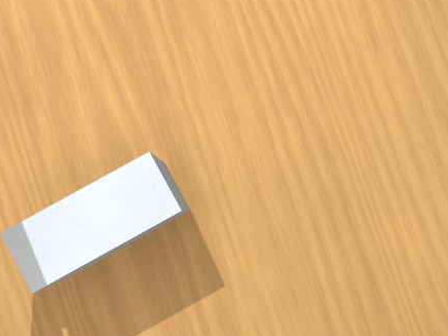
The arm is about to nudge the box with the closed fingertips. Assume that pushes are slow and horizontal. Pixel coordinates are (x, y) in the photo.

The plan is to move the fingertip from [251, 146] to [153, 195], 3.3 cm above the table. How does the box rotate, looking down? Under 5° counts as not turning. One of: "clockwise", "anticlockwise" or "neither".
neither
